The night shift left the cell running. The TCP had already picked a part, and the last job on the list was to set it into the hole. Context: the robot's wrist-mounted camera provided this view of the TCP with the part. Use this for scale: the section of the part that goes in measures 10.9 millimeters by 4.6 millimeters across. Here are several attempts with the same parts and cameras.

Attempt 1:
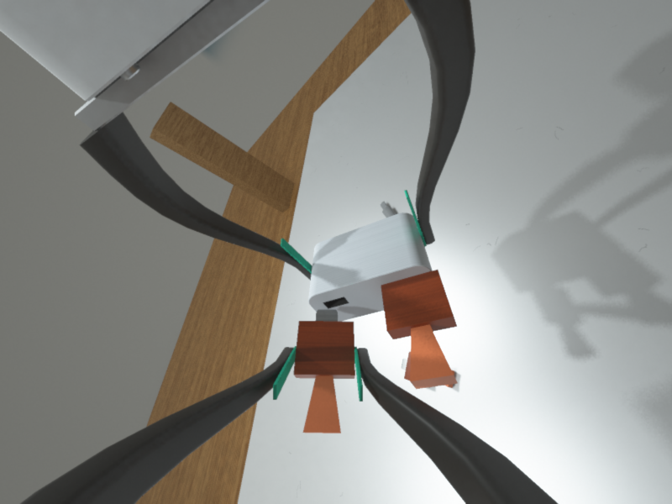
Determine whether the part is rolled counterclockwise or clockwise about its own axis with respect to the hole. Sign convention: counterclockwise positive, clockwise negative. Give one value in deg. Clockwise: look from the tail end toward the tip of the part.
-25
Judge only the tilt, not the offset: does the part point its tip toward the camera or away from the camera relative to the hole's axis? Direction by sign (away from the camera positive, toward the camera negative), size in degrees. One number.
-10
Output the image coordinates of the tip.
[327, 310]

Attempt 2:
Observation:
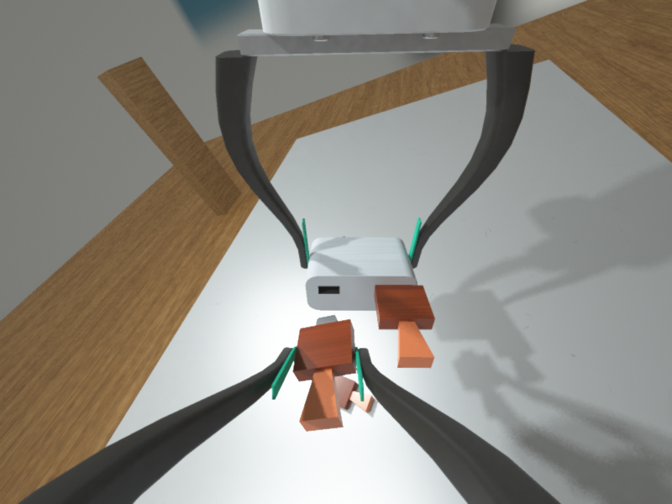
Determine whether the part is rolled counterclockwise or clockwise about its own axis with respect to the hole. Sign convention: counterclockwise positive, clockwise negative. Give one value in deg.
15
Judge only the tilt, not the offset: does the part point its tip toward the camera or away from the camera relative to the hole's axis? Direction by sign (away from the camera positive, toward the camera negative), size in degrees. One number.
3
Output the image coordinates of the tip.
[327, 318]

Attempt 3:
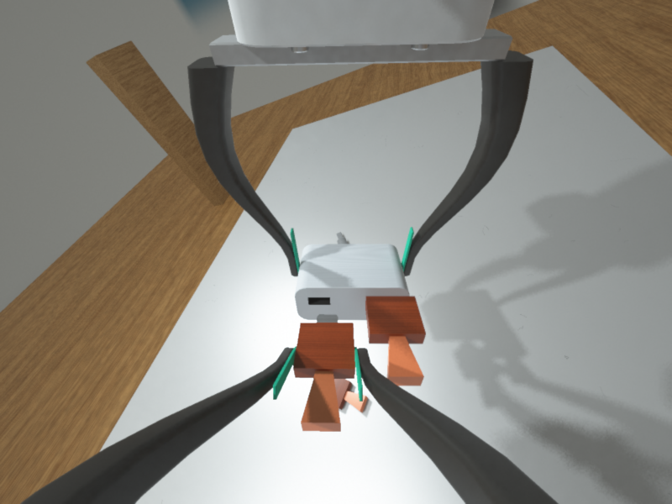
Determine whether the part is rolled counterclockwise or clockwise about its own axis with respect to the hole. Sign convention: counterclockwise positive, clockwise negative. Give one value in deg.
0
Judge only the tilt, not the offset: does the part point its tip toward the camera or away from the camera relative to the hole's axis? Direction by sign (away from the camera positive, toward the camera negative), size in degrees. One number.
1
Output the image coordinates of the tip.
[327, 316]

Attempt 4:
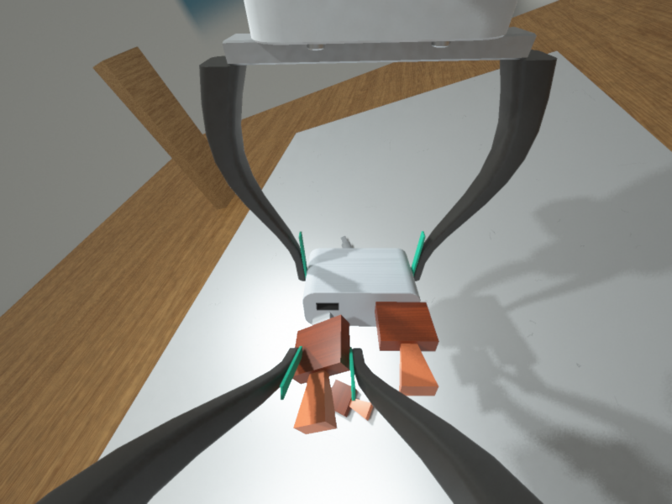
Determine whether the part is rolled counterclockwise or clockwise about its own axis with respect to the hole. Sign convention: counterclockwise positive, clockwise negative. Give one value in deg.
31
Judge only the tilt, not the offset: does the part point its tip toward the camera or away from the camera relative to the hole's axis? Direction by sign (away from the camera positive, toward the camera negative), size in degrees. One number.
-2
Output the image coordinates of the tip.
[323, 315]

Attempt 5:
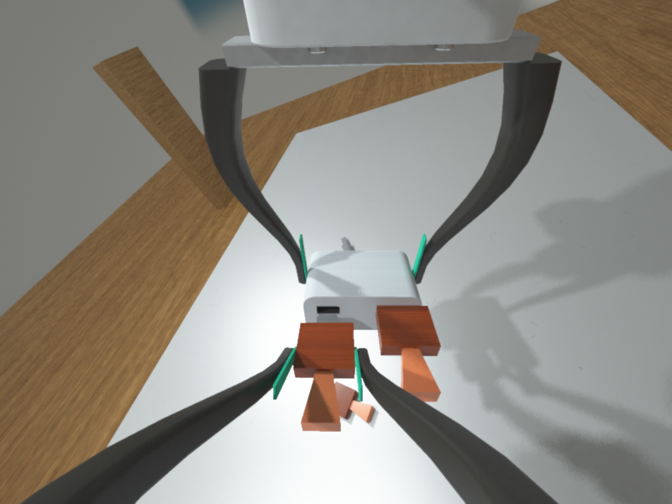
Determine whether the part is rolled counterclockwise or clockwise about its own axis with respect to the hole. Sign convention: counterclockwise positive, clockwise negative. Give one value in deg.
0
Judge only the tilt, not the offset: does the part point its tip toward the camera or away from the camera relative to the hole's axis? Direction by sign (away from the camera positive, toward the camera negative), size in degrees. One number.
0
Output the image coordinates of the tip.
[327, 316]

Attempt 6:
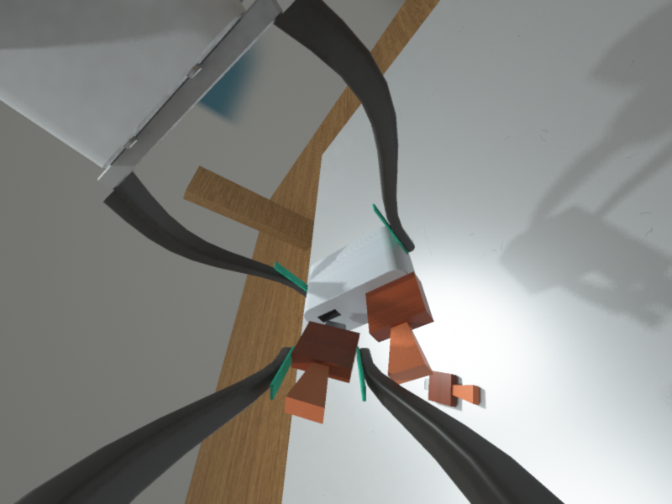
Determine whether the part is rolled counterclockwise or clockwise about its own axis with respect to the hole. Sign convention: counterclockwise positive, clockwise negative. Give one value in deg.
-39
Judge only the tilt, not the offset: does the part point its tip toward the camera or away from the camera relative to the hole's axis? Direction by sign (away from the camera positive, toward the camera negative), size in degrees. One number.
16
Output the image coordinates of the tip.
[336, 325]

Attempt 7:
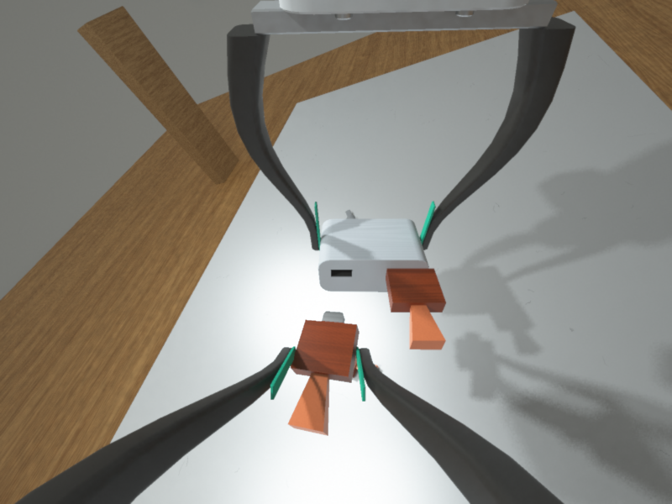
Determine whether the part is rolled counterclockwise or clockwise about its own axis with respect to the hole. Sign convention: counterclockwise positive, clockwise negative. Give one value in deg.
10
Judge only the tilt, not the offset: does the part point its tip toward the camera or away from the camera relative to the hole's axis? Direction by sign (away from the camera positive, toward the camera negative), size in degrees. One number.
-6
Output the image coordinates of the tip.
[335, 313]

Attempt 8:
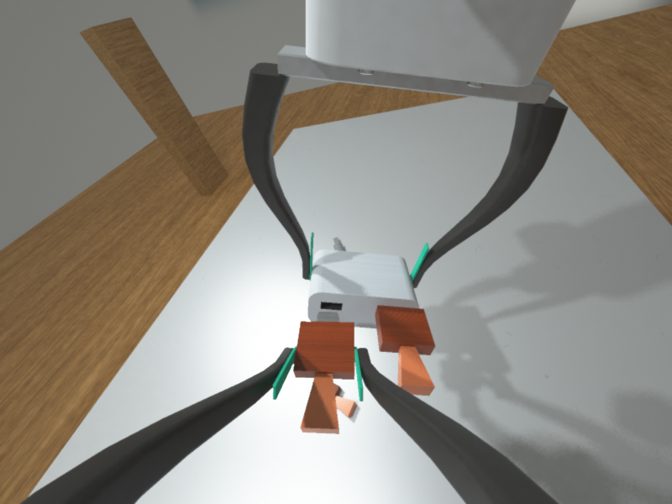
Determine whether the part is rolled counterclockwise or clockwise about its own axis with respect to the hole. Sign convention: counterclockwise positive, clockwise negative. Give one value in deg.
6
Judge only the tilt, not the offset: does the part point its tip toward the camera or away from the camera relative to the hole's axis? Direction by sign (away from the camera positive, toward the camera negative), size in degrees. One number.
-8
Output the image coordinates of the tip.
[328, 313]
